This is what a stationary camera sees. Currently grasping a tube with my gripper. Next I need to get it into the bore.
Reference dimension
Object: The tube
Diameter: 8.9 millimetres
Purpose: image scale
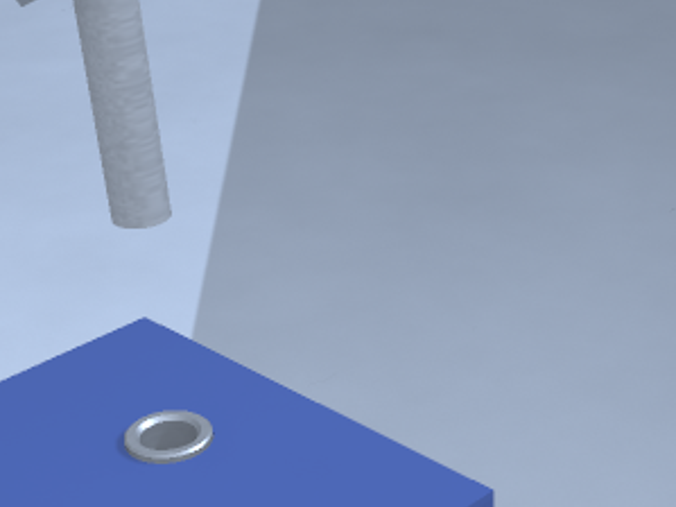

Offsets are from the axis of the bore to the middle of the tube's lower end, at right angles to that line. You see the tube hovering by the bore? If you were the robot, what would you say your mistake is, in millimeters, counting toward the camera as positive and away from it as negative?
-1 mm
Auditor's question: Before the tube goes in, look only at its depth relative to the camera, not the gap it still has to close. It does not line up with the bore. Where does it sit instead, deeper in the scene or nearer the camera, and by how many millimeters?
Deeper in the scene, 1 mm
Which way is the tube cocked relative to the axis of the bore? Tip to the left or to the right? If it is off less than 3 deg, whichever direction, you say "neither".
neither
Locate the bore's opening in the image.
(168, 432)
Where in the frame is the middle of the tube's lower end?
(141, 216)
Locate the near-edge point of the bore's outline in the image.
(170, 447)
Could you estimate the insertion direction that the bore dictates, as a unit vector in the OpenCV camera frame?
[0.00, 0.84, 0.55]
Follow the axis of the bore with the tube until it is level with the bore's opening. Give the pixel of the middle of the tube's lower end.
(170, 428)
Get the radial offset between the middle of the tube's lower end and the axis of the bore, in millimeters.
1 mm
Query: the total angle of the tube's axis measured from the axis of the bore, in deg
1 deg
